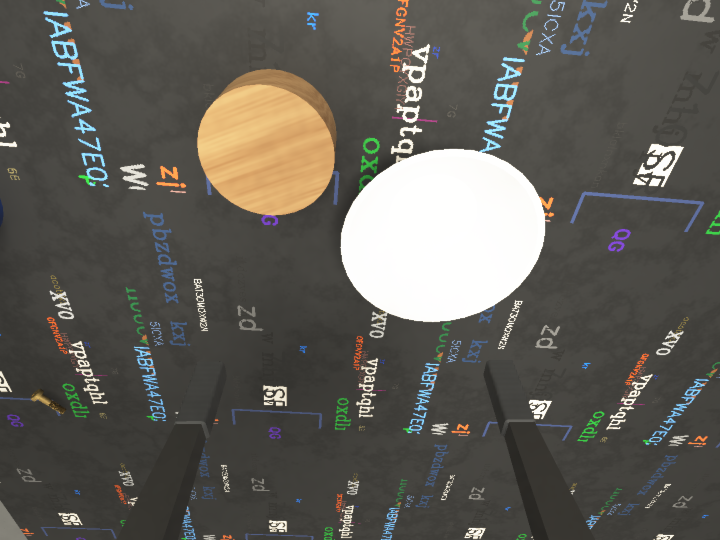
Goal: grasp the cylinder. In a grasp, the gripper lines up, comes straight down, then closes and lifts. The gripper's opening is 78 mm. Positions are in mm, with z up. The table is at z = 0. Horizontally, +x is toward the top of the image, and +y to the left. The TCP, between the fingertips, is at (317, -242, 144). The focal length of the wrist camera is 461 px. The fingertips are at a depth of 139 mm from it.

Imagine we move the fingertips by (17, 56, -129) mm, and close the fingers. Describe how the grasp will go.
A finger hits the cylinder on the way in.
